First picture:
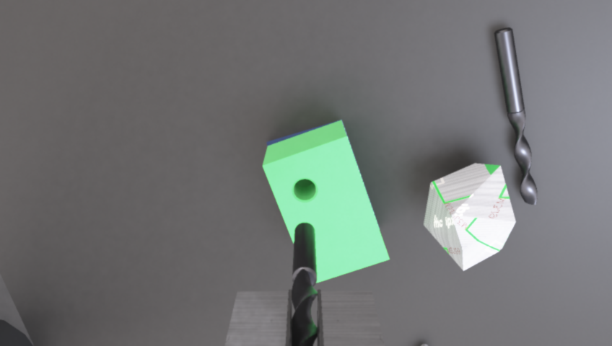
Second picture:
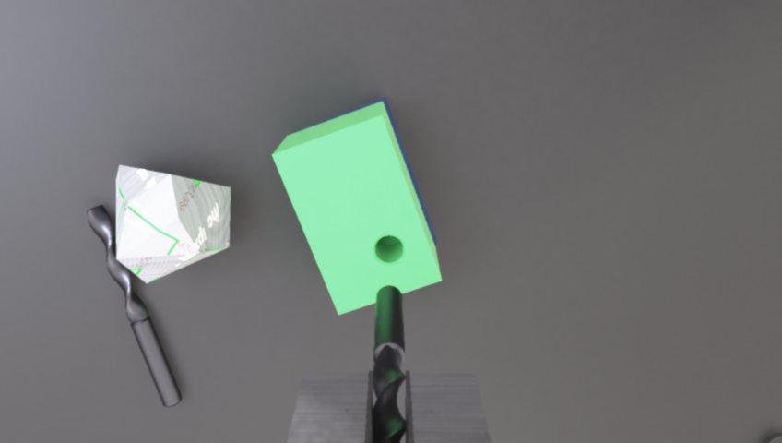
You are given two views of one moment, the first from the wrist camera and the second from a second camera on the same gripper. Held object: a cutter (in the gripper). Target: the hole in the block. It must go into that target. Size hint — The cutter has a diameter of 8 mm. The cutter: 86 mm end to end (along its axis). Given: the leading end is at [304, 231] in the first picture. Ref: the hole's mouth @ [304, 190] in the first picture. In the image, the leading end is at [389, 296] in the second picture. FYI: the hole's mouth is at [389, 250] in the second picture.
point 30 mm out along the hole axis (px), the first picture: [304, 213]
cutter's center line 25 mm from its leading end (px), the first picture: [304, 260]
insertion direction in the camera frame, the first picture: [0.00, -0.29, 0.96]
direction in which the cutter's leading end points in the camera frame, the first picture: [0.00, -0.29, 0.96]
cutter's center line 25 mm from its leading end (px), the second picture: [389, 333]
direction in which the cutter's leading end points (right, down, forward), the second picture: [0.00, -0.29, 0.96]
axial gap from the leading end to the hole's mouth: 45 mm
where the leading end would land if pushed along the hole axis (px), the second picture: [389, 246]
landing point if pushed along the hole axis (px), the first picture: [304, 192]
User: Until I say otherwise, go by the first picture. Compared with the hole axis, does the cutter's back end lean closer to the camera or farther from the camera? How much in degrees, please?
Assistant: 0 deg
